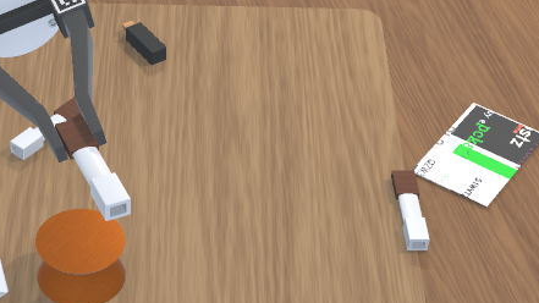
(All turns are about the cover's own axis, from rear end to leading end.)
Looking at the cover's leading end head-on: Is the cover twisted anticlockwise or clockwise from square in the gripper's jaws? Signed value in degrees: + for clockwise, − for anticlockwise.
+13

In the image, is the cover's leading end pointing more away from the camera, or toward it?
toward

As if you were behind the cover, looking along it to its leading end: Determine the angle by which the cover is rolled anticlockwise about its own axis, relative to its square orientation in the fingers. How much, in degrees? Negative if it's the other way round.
+13
